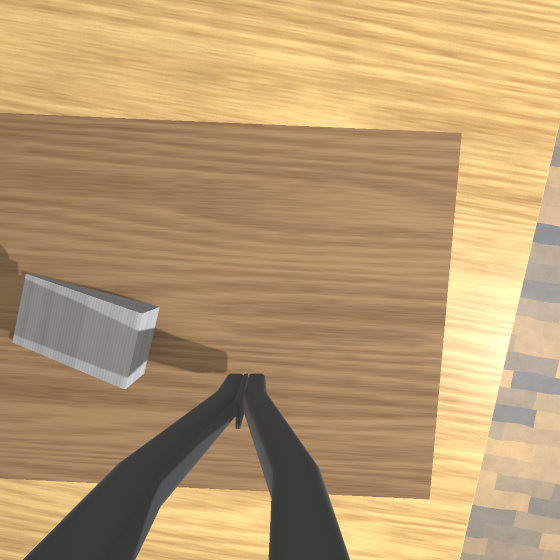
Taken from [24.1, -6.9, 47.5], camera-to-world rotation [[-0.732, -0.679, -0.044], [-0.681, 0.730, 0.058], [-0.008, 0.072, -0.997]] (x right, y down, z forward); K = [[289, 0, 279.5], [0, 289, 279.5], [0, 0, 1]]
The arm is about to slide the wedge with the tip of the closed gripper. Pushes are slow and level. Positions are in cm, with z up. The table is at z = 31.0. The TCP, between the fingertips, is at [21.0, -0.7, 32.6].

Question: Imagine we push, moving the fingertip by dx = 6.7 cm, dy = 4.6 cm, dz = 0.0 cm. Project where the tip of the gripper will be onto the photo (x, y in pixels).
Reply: [94, 363]

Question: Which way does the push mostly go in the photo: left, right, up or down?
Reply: left

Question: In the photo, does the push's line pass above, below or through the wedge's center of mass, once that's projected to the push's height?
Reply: Below it

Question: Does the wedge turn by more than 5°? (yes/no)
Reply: yes

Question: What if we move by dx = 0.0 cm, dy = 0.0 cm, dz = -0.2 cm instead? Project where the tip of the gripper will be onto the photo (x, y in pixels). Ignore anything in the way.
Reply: [246, 383]

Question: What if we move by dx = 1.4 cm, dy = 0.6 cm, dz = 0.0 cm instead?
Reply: [219, 375]

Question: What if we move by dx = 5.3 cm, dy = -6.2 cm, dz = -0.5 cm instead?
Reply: [251, 230]

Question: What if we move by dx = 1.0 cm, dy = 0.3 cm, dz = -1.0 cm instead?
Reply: [231, 369]

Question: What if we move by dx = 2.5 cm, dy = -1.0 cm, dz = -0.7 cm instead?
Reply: [226, 336]

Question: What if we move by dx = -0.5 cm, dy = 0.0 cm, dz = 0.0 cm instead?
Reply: [253, 391]
